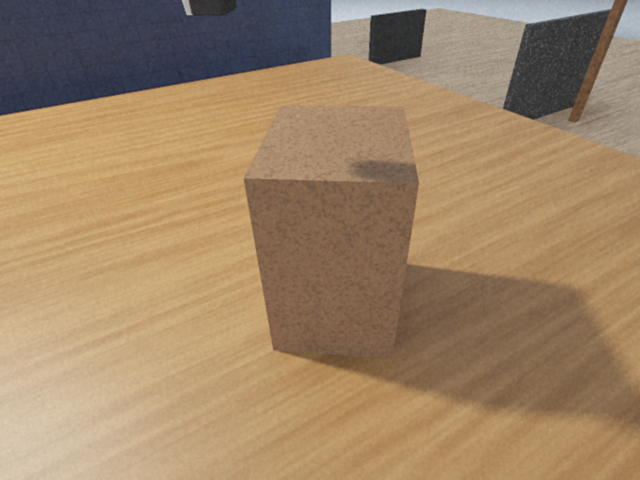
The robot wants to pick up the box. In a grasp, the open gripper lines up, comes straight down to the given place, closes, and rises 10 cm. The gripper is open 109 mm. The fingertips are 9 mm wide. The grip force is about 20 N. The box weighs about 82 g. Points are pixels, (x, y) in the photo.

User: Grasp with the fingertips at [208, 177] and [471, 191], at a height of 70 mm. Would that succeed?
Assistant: Yes.
